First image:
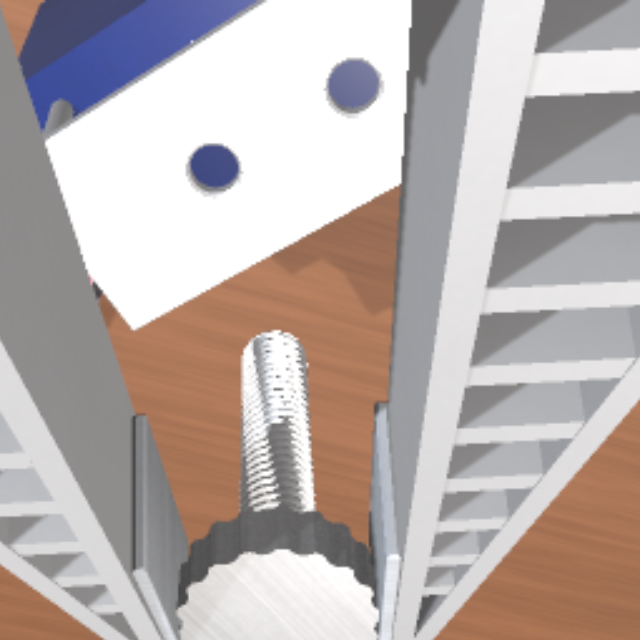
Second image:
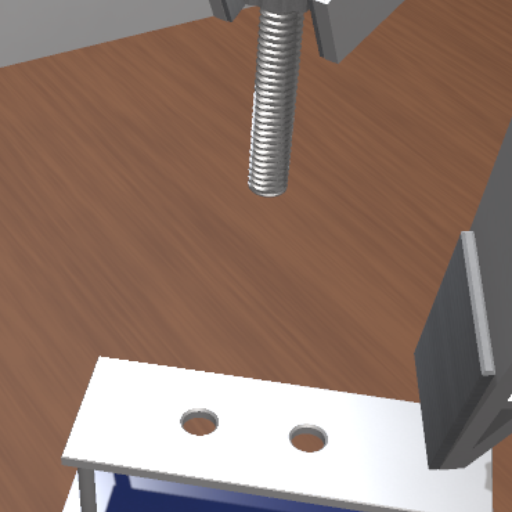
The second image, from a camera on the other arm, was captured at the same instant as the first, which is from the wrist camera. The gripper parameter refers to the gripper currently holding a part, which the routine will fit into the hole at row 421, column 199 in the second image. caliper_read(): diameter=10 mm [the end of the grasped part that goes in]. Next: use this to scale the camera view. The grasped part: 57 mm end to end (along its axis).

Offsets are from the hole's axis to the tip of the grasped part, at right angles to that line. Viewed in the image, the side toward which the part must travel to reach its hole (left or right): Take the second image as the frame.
Left

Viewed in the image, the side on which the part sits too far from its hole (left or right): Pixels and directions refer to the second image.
Right
